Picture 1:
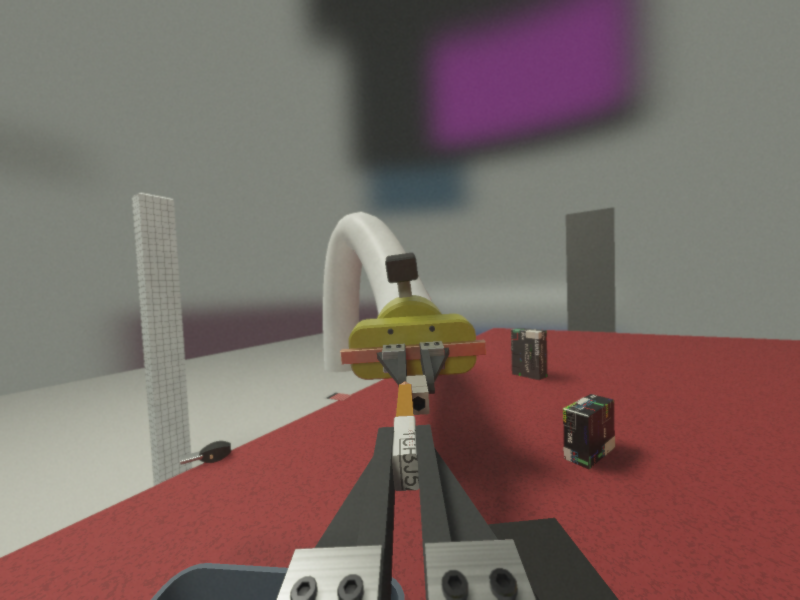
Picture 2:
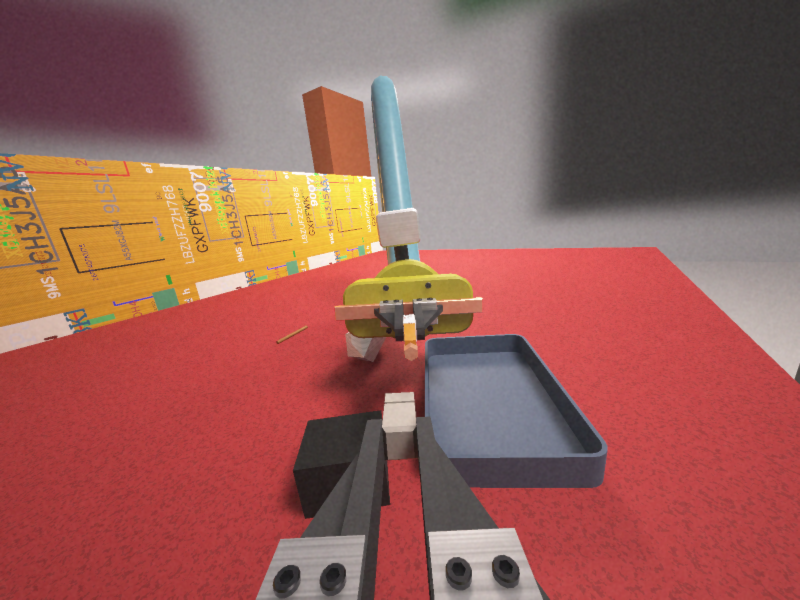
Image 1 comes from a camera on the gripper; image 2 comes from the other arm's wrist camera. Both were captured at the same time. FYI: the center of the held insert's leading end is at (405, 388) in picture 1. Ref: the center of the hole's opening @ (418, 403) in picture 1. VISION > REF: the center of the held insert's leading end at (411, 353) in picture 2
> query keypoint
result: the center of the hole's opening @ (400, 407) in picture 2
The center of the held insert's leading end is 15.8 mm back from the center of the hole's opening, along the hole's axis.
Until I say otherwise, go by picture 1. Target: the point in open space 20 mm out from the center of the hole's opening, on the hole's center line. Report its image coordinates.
(420, 424)
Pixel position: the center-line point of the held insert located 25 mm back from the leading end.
(405, 416)
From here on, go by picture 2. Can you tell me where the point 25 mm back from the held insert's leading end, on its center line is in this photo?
(410, 337)
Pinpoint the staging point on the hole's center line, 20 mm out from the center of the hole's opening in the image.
(400, 384)
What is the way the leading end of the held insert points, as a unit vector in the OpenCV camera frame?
[-0.01, 0.17, -0.99]
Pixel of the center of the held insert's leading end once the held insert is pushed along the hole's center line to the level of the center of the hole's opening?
(412, 368)
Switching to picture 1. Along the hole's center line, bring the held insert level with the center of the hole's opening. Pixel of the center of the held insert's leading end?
(405, 374)
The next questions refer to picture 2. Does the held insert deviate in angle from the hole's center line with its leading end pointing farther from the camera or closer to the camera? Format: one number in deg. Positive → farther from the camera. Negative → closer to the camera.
-1
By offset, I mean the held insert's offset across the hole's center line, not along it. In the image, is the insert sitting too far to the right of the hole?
Yes
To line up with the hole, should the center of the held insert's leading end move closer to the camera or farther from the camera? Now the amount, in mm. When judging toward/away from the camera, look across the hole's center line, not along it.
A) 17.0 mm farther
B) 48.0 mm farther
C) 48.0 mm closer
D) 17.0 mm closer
A
